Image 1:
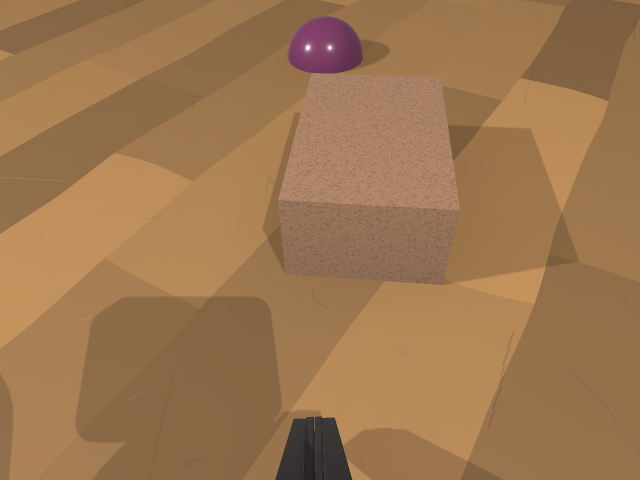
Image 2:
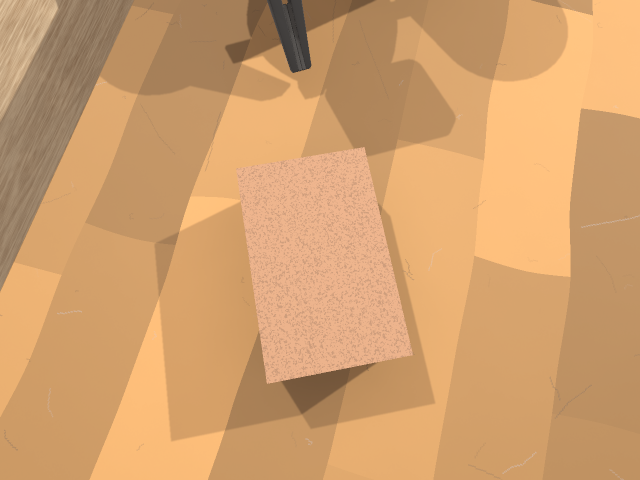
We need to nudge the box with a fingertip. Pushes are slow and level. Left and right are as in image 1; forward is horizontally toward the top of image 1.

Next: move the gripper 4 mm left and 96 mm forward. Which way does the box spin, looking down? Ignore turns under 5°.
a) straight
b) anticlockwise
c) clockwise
c
